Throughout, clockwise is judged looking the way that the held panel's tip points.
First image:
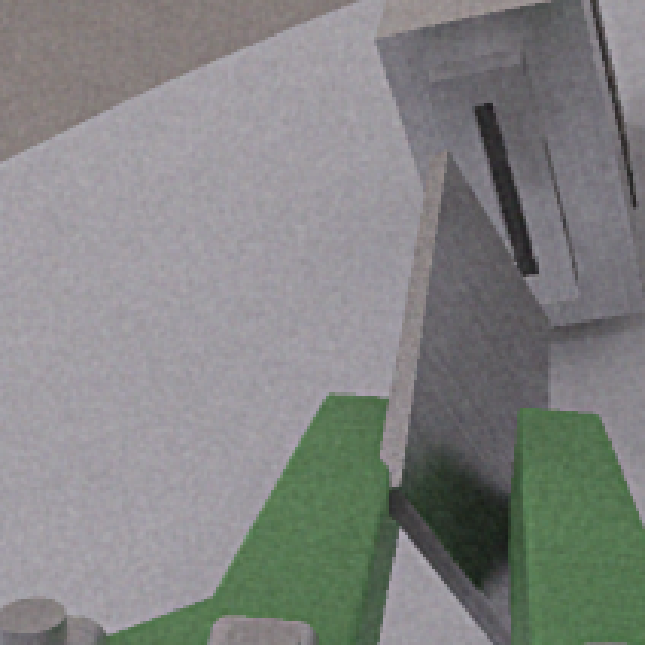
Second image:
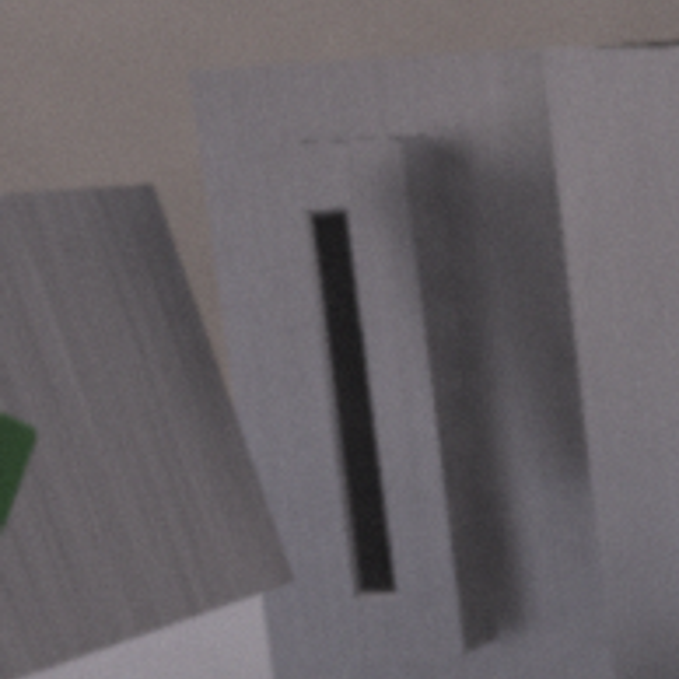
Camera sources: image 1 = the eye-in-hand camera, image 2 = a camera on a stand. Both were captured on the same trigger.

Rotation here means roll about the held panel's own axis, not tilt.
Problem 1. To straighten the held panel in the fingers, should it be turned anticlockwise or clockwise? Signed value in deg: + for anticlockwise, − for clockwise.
-31

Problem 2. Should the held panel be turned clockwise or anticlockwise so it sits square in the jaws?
clockwise
